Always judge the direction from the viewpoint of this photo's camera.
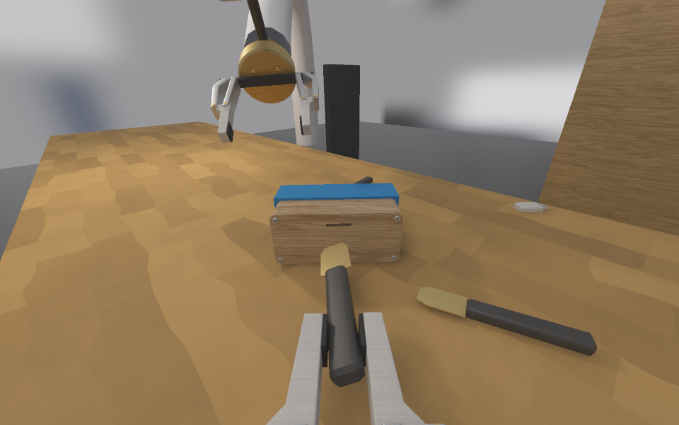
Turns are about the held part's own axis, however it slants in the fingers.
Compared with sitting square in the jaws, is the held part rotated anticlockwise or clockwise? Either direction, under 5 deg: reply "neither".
anticlockwise
